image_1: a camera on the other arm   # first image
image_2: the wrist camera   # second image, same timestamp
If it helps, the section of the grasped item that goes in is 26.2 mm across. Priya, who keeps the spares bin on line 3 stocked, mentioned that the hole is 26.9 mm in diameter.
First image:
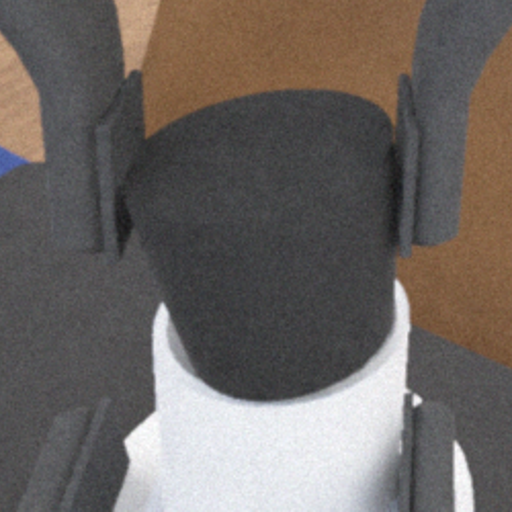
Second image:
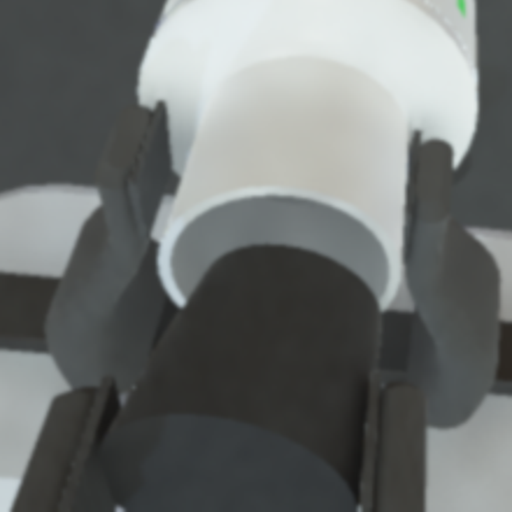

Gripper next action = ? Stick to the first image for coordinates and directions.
Swing the grasped item's back end 9° to the right, pivoting on its leading end. Shift the grasped item 1.0 mm to the left and 4.4 mm further from the camera. Then guide it straight in.
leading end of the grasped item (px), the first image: (294, 323)
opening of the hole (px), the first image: (285, 312)
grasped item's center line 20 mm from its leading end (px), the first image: (266, 172)
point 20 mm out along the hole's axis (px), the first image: (286, 165)
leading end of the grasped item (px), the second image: (291, 306)
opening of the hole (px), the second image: (281, 271)
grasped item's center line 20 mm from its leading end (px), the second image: (236, 463)
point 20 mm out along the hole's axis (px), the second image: (253, 424)
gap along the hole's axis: 1.9 mm
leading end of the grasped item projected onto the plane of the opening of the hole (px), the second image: (293, 294)
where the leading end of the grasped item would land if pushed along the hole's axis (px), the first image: (294, 337)
